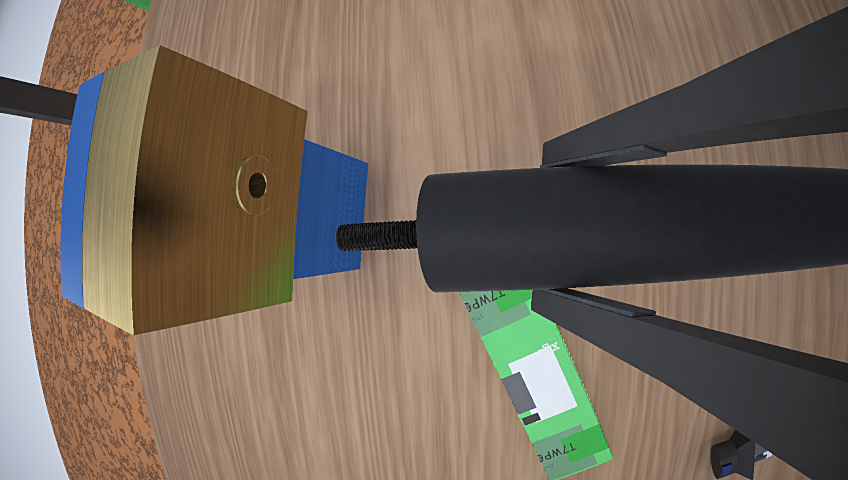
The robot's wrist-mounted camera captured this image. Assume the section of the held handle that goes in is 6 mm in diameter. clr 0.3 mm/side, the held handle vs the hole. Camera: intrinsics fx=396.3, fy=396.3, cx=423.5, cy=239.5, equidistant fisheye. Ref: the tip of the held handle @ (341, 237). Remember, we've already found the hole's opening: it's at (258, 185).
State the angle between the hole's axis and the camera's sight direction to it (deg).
47°

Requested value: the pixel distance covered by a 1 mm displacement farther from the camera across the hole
2.6

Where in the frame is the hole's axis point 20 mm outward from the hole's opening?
(323, 186)

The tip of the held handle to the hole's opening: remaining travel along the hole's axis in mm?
25.7 mm

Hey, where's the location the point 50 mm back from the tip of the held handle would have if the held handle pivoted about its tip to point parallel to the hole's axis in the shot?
(581, 259)

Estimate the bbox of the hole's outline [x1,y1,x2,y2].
[249, 172, 266, 198]

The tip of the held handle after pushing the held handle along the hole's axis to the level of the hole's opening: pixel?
(255, 229)

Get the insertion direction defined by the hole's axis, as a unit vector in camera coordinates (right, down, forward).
[-0.95, -0.08, 0.31]

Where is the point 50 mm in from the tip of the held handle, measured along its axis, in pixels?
(582, 226)

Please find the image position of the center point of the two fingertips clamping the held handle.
(547, 227)

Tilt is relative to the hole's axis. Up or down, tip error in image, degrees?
Down 7°

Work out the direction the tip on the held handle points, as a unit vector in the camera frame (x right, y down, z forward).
[-0.95, 0.04, 0.32]

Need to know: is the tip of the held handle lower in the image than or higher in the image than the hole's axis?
lower

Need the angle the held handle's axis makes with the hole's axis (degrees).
7°
